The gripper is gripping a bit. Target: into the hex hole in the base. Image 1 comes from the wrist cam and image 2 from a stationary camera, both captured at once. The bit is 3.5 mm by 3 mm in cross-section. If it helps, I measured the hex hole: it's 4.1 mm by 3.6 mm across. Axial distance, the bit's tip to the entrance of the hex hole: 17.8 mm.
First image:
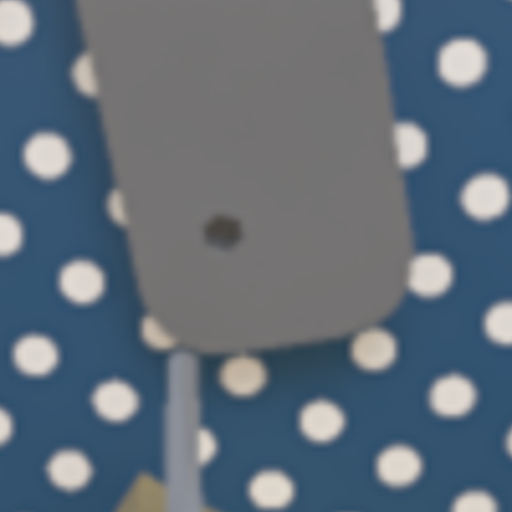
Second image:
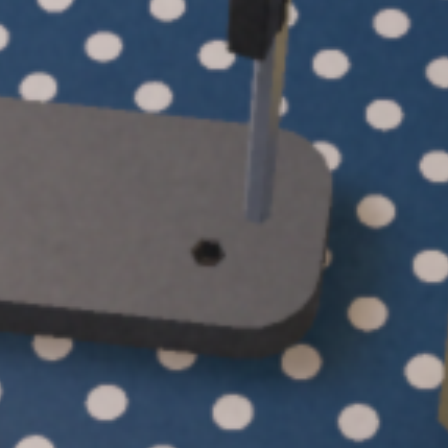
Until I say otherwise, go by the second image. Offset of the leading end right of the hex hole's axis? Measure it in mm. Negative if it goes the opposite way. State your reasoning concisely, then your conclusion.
Leading end at (256, 213), hex hole at (209, 252)
Gap along the axis ≈ 17.8 mm
Pushed straight in, it lands at (257, 292)
Its miss has a component of 47.1 px right
Scale that way ≈ 8.05 px/mm
Offset = 47.1 / 8.05 = 5.9 mm
=> +5.9
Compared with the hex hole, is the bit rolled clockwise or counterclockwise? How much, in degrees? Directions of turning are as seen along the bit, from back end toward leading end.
Hard to tell from this view: somewhere between 18° clockwise and 13° counterclockwise. I'd look again from closer, or from another side.
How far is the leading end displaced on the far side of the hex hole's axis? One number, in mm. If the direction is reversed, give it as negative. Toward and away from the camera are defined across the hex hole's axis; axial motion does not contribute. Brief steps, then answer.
The second image: leading end at (256, 213), hex hole at (209, 252)
The first image: leading end at (182, 363), hex hole at (222, 235)
Let g be the gap along the axis, d the offset away from the second image's camera, and s the offset to the right in the second image
s ≈ 5.9 mm
In the second image it looks 4.3 mm out along the axis: 0.53 g + 0.85 d - 0.02 s = 4.3
In the first image it looks 13.3 mm out along the axis: 0.34 g - 0.38 d + 0.86 s = 13.3
Solving: g = 17.7 mm, d = -5.8 mm
=> -5.8
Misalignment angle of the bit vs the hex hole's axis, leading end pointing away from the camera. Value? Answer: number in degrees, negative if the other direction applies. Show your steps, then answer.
Leading end at (256, 213)
30 mm back along its center line: (270, 53)
If it were straight, that would be at (255, 61)
The difference has a component of 7.4 px away from the camera
At about 7.41 px/mm, that's 7.4 / 7.41 = 1.0 mm
Its back end leans asin(1.0 / 30) = 2° that way, so its leading end points toward the camera
=> -2
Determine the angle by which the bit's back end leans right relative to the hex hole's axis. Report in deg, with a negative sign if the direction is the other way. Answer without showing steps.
+3
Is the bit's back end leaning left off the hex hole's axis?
no
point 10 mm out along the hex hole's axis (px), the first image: (220, 267)
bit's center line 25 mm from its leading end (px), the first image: (183, 485)
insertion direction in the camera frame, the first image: [0.08, -0.43, 0.90]
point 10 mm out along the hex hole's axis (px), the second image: (207, 208)
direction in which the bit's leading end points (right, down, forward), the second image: [-0.09, 0.62, 0.78]
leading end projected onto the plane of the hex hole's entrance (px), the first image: (189, 299)
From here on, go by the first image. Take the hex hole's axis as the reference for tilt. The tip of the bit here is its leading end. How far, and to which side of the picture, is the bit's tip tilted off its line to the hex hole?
3° to the left
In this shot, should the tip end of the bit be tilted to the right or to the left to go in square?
It should be tilted to the right.
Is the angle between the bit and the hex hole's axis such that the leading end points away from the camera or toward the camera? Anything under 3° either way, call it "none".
none
